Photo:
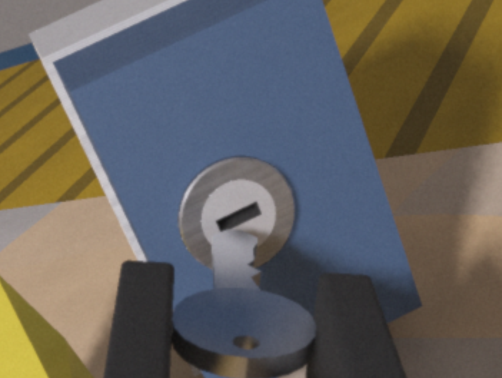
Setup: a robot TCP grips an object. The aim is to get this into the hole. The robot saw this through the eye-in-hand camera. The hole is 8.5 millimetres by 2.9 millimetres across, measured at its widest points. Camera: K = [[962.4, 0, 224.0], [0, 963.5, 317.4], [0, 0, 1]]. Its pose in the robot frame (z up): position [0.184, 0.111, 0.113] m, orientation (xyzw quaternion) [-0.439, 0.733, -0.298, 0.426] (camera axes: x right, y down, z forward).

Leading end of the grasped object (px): (234, 236)
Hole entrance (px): (238, 217)
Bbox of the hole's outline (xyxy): [215, 200, 262, 234]
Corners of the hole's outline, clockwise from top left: (215, 220), (256, 200), (262, 214), (220, 234)
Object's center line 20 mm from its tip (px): (238, 285)
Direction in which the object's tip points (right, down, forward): [-0.03, -0.48, 0.88]
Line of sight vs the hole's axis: 23 degrees
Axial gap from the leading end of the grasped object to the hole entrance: 3 mm
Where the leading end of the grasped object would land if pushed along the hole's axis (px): (230, 231)
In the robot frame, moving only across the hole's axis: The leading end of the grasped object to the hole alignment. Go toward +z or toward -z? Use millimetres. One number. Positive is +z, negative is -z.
2
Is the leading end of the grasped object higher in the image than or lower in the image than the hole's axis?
Lower
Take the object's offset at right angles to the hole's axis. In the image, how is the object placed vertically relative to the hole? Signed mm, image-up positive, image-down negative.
-3 mm
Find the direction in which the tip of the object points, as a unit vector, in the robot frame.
[0.97, -0.24, -0.01]
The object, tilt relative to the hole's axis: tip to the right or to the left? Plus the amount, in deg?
Right, 13 degrees
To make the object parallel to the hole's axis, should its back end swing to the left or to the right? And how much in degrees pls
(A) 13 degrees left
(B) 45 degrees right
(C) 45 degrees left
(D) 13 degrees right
D
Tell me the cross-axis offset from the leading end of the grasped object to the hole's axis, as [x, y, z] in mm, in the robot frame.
[0.0, -2.4, 1.8]
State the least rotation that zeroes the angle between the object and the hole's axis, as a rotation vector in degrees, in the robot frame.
[0, 0, 14]
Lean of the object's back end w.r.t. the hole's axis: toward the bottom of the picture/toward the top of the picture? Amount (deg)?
Down, 5 degrees
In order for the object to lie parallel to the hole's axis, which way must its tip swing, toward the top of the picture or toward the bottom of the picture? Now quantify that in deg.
Down, 5 degrees
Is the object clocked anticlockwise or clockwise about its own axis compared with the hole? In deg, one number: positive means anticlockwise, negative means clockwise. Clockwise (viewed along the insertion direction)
-26
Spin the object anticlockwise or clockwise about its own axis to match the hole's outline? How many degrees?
Anticlockwise, 26 degrees
